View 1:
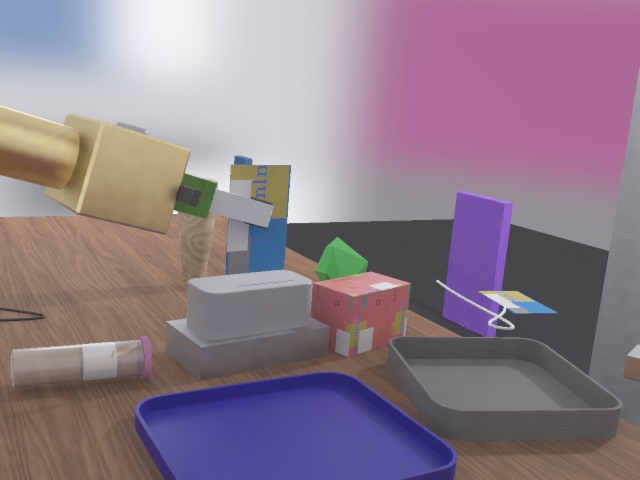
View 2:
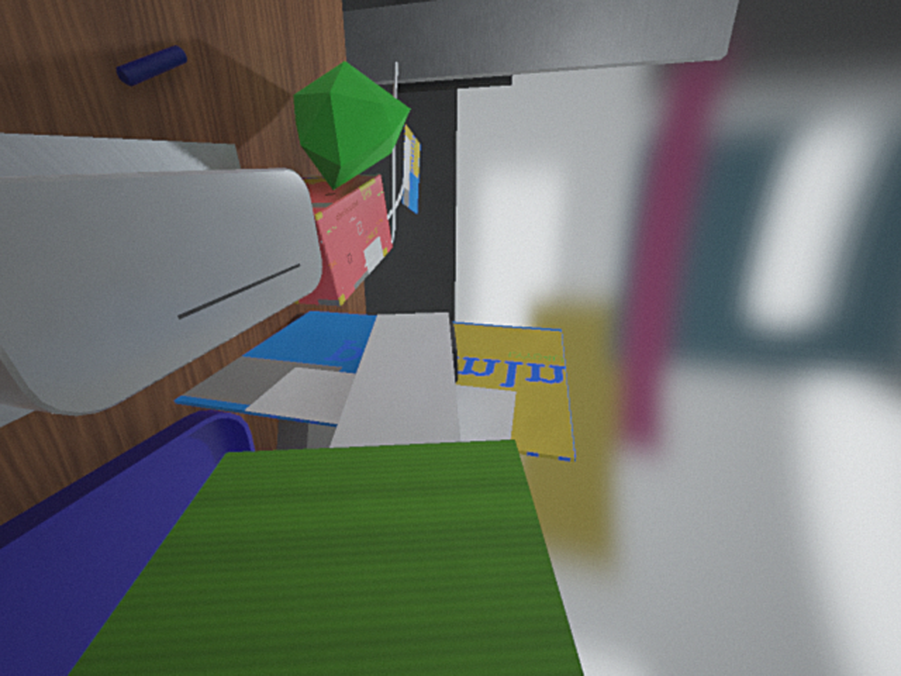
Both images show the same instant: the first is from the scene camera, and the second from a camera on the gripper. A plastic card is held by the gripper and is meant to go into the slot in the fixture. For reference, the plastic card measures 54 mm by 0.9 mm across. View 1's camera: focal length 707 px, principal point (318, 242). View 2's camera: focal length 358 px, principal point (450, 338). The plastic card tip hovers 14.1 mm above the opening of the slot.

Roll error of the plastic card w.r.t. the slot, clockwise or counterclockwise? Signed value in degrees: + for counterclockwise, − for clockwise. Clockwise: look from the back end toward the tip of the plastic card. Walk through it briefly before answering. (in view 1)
Across its tip, its midline runs from (227, 274) to (282, 269)
Matched to the slot, that would run from (227, 274) to (282, 269)
So it's rolled about 0°
=> 0
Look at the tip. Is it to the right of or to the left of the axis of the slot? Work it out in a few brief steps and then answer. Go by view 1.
Tip at (255, 272), slot at (266, 283)
Gap along the axis ≈ 14.1 mm
Pushed straight in, it lands at (254, 289)
Its miss has a component of 12.2 px left
Scale that way ≈ 1.23 px/mm
Offset = 12.2 / 1.23 = 9.9 mm
=> left
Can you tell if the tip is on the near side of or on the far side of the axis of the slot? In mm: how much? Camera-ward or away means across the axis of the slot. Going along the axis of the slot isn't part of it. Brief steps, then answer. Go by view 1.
View 1: tip at (255, 272), slot at (266, 283)
View 2: tip at (257, 346), slot at (251, 285)
Let g be the gap along the axis, d the offset away from view 1's camera, and s the offset to the right in view 1
s ≈ -9.9 mm
In view 1 it looks 8.3 mm out along the axis: 0.96 g + 0.27 d = 8.3
In view 2 it looks 17.4 mm across the axis (down is positive): -0.98 d + 0.2 s = 17.4
Solving: g = 14.2 mm, d = -19.8 mm
=> 19.8 mm to the near side
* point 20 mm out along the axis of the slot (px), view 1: (268, 259)
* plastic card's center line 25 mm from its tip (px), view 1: (257, 241)
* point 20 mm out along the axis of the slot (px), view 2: (305, 289)
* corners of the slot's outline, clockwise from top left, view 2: (180, 314), (298, 263), (298, 266), (182, 318)
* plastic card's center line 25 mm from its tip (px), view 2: (335, 354)
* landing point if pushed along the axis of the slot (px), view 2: (216, 342)
